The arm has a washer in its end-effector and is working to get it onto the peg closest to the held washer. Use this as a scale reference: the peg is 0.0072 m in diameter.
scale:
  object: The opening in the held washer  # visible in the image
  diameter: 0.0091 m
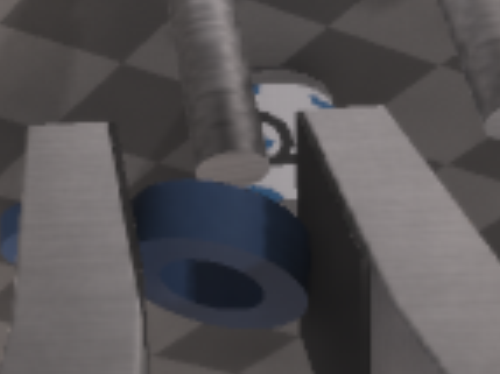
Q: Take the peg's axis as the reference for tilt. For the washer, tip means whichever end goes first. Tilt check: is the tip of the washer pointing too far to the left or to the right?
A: right
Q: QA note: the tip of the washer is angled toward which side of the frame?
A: Right
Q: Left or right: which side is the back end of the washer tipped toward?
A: Left
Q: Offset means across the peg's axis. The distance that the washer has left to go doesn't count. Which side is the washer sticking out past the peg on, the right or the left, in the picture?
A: left
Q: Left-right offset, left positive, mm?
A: 2.2 mm
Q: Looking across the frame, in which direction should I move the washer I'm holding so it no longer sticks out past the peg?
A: To the right.
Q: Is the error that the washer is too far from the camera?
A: No
